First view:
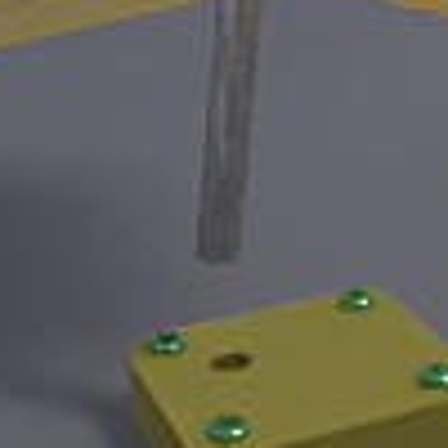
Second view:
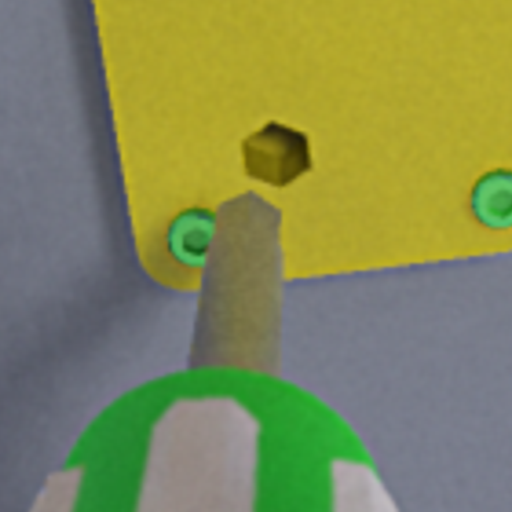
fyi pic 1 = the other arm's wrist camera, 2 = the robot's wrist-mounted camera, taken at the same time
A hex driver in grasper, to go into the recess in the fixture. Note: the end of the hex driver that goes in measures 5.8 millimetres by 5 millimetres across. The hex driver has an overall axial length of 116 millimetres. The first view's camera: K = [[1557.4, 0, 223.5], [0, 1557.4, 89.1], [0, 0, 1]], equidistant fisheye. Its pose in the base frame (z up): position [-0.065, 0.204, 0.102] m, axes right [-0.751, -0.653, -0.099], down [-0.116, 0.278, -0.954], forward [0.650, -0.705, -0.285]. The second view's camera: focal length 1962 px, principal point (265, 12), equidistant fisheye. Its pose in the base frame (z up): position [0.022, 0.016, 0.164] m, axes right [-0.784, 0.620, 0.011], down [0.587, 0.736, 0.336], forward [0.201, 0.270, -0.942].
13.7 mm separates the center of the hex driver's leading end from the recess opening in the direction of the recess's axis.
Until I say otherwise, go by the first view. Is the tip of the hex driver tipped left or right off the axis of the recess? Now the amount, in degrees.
10.6° left
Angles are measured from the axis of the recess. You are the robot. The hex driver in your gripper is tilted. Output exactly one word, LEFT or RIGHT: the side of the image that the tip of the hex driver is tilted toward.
LEFT
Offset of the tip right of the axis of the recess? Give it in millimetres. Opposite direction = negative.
-0.2
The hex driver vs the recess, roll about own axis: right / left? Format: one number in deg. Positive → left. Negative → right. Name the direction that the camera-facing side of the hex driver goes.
12.7
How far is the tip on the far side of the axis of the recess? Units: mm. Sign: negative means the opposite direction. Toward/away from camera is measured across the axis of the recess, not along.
2.5
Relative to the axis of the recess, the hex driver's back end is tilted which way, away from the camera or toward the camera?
away
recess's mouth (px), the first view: (229, 360)
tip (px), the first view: (217, 259)
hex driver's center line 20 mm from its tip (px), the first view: (230, 110)
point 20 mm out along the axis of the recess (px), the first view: (214, 220)
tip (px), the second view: (247, 224)
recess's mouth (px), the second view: (276, 156)
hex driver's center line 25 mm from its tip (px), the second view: (238, 320)
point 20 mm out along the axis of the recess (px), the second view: (280, 262)
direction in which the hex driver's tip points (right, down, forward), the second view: [0.01, -0.15, 0.99]
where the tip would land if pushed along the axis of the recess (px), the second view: (247, 154)
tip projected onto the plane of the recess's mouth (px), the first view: (227, 352)
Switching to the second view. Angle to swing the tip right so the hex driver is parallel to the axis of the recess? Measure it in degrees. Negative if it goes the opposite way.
-1.2
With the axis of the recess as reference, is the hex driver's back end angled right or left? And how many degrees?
1.2° left
